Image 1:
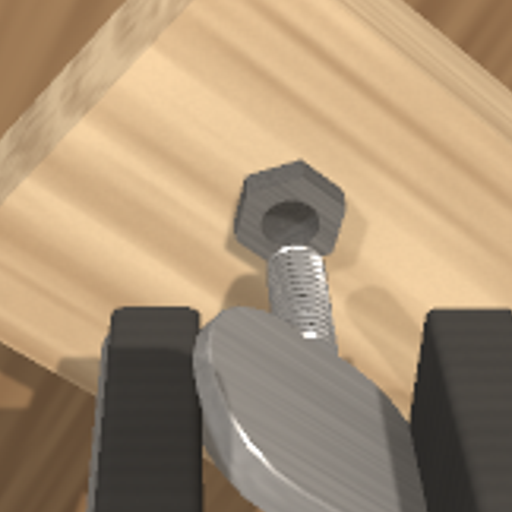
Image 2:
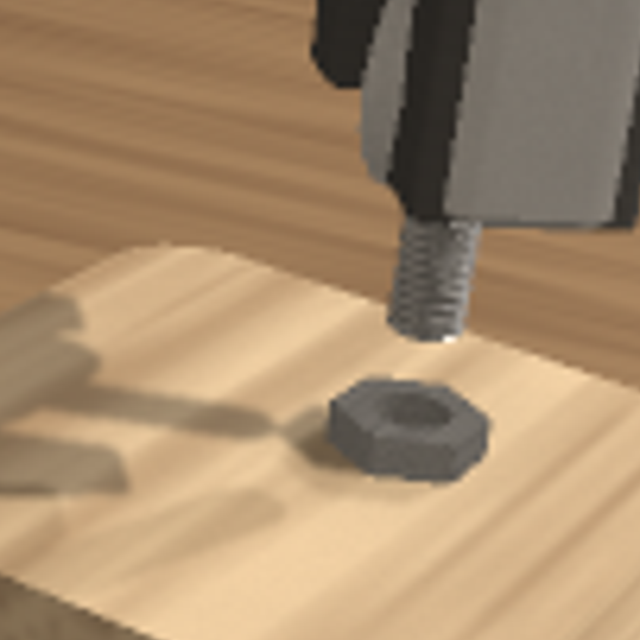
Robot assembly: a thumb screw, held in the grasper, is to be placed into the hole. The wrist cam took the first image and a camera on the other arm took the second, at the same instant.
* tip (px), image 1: [295, 266]
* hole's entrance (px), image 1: [290, 224]
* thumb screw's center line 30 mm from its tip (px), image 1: [316, 441]
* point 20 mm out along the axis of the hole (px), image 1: [302, 322]
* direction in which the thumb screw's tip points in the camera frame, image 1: [-0.01, -0.54, 0.84]
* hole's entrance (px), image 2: [411, 410]
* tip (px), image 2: [424, 327]
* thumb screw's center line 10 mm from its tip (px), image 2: [439, 235]
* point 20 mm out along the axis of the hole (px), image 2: [441, 227]
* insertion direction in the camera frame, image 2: [-0.12, 0.93, 0.34]
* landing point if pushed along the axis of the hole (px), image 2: [411, 410]
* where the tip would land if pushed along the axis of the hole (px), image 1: [290, 224]
